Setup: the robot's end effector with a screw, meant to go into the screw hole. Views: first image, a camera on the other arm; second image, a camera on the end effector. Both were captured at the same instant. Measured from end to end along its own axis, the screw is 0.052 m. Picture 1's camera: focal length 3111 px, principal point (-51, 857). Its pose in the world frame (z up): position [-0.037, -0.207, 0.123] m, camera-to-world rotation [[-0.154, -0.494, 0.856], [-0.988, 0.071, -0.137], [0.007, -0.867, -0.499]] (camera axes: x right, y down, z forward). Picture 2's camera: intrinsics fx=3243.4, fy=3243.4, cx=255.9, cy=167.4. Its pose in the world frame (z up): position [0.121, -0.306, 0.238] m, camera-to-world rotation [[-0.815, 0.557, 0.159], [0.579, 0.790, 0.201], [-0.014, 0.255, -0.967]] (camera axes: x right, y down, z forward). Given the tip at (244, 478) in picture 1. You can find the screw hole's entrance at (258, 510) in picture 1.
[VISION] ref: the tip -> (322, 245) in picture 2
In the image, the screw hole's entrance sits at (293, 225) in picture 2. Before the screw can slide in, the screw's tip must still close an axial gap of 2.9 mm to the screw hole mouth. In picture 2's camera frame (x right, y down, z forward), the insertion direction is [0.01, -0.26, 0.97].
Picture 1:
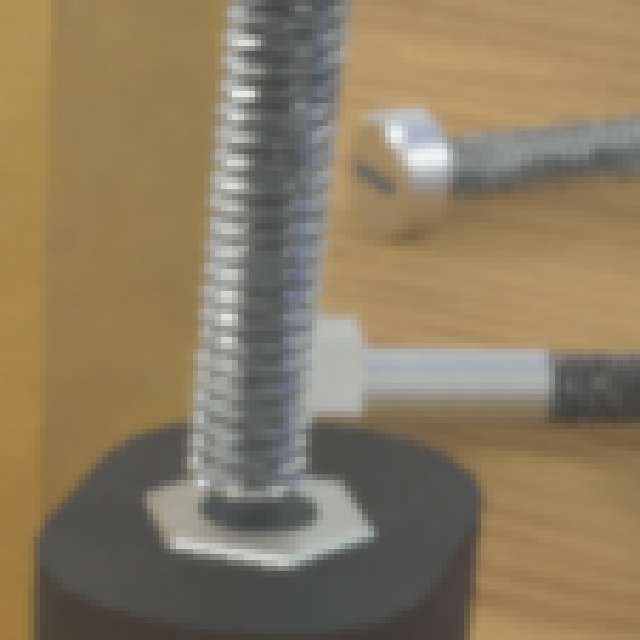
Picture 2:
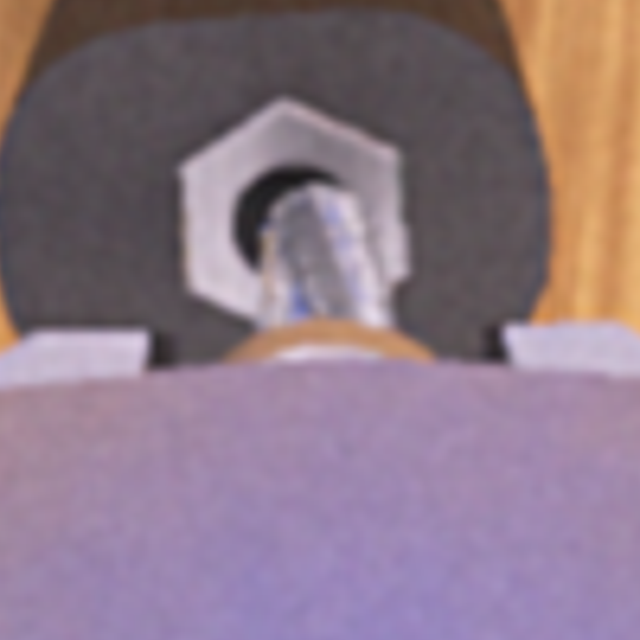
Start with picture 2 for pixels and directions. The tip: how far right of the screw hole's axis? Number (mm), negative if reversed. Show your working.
Tip at (322, 245), screw hole at (293, 225)
Gap along the axis ≈ 2.9 mm
Pushed straight in, it lands at (322, 232)
Its miss has a component of 28.5 px right
Scale that way ≈ 15.46 px/mm
Offset = 28.5 / 15.46 = 1.8 mm
So: +1.8
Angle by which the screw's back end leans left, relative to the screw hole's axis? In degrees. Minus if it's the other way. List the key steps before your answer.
Tip at (322, 245)
20 mm back along its center line: (325, 328)
If it were straight, that would be at (324, 341)
The difference has a component of 0.6 px right
At about 17.29 px/mm, that's 0.6 / 17.29 = 0.0 mm
Its back end leans asin(0.0 / 20) = 0° that way
So: 0
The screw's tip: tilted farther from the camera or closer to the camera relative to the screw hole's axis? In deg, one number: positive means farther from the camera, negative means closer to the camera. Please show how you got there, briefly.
If it were straight, the screw would be seen about 16° from end-on
It's seen about 14° from end-on
Its back end leans 16 - 14 = 2° closer to the camera, so its tip points farther from the camera
So: +2
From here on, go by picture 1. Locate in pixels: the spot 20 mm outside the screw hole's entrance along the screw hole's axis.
(276, 226)
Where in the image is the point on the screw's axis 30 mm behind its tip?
(287, 36)
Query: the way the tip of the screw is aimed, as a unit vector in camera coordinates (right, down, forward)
[-0.04, 0.86, 0.51]
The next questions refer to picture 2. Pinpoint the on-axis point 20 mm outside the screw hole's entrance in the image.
(292, 318)
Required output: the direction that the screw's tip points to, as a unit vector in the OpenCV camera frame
[0.01, -0.22, 0.98]
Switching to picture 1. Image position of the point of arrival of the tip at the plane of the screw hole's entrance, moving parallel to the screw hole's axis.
(242, 518)
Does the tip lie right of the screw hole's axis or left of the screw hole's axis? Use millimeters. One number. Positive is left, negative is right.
+1.1
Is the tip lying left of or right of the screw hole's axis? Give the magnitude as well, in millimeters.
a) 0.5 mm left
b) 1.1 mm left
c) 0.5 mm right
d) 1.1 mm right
b
